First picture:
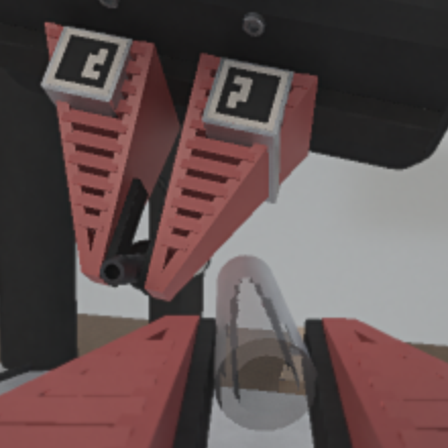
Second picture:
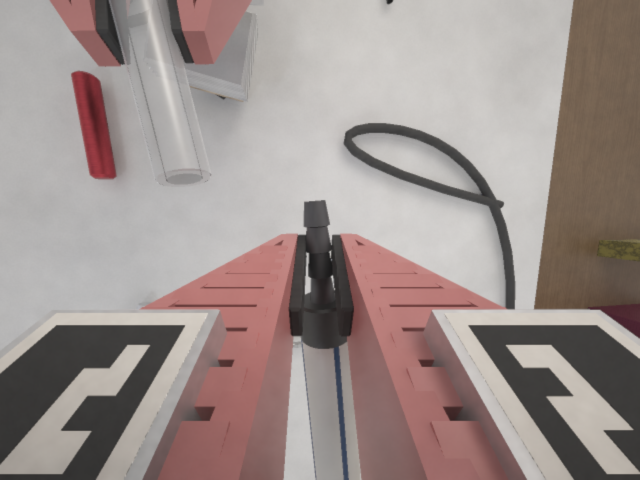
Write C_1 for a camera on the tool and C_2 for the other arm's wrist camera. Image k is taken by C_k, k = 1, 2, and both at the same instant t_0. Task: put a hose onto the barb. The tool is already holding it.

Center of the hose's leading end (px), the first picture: [245, 283]
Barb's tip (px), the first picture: [112, 271]
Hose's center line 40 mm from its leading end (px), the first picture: [263, 372]
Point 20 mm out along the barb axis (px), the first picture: [71, 279]
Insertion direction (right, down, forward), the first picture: [0.05, -0.18, 0.98]
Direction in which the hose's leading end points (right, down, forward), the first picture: [-0.07, -0.35, 0.93]
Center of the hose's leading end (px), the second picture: [185, 179]
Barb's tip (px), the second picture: [314, 200]
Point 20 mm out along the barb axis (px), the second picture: [307, 114]
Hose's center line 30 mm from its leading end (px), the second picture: [151, 47]
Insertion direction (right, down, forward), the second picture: [0.08, 0.98, 0.17]
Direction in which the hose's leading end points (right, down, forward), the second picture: [0.24, 0.97, 0.02]
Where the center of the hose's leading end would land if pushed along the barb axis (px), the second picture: [190, 211]
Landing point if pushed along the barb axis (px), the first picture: [247, 280]

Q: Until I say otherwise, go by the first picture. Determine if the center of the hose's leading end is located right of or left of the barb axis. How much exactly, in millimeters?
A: Right, 29.1 mm

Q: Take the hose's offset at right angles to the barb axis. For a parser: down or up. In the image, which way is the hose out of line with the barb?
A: down

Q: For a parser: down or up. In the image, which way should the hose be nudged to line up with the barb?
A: up

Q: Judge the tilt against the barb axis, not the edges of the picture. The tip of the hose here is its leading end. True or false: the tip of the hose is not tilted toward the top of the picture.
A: False

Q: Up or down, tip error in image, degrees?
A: Up 10°

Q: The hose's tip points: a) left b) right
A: a
